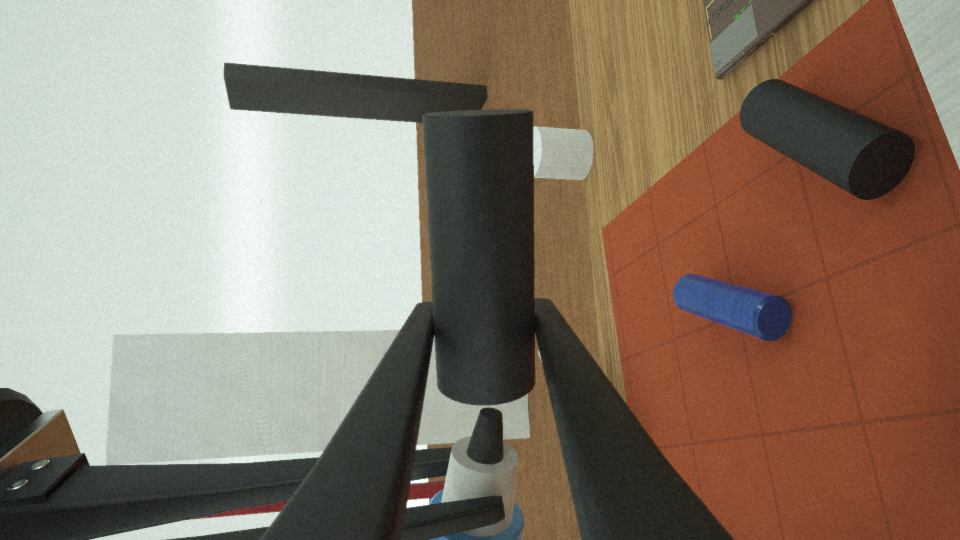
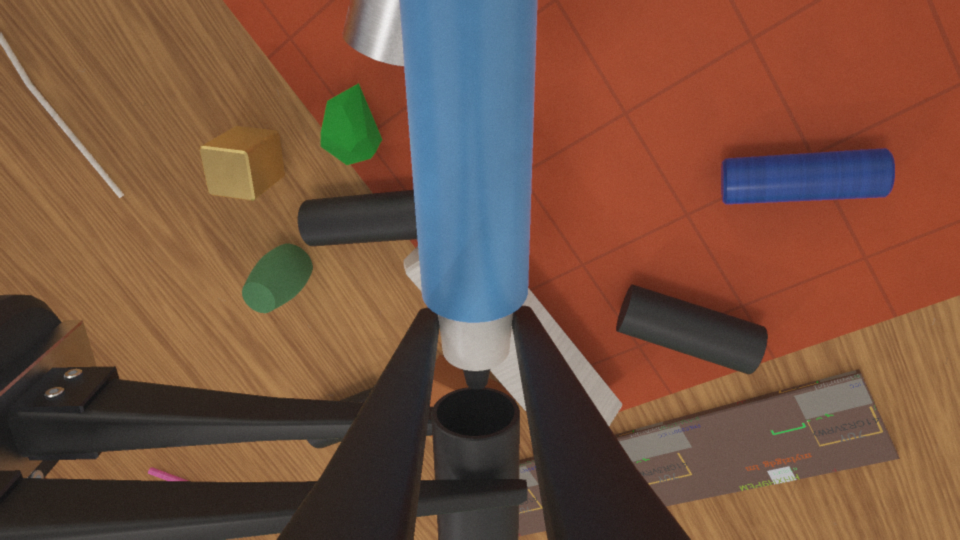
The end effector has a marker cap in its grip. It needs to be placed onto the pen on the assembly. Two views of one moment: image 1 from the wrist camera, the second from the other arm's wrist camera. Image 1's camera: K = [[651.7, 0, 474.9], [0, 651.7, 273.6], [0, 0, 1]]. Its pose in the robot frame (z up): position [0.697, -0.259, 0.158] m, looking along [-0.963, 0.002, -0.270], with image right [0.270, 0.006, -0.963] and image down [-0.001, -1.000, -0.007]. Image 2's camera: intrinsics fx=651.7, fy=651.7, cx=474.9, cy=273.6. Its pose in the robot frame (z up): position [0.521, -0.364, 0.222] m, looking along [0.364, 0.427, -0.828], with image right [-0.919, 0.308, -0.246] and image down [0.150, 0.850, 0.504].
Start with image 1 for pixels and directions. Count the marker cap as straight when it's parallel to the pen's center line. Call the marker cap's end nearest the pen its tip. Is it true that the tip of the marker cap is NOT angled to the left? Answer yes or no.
yes
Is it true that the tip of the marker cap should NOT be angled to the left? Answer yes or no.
no
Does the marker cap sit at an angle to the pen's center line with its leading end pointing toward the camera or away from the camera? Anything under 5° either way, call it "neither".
neither
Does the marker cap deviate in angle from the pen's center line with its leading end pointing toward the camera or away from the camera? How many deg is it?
1° away
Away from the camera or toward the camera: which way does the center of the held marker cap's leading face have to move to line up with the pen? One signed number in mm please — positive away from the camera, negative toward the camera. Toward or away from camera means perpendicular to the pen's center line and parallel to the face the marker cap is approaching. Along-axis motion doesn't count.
+0.6
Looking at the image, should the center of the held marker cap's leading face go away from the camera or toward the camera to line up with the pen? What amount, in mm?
0.6 mm away
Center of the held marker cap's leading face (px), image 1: (486, 382)
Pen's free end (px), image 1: (491, 413)
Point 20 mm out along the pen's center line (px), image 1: (505, 318)
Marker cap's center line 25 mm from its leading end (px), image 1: (482, 257)
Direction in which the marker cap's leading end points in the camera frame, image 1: [0.03, 0.96, 0.29]
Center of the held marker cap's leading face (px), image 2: (475, 411)
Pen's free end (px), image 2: (476, 381)
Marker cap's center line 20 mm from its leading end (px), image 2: (477, 484)
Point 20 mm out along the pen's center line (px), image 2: (478, 447)
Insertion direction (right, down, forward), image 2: [-0.02, -0.83, -0.55]
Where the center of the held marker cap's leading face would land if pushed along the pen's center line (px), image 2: (475, 388)
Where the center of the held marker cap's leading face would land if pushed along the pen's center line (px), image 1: (481, 413)
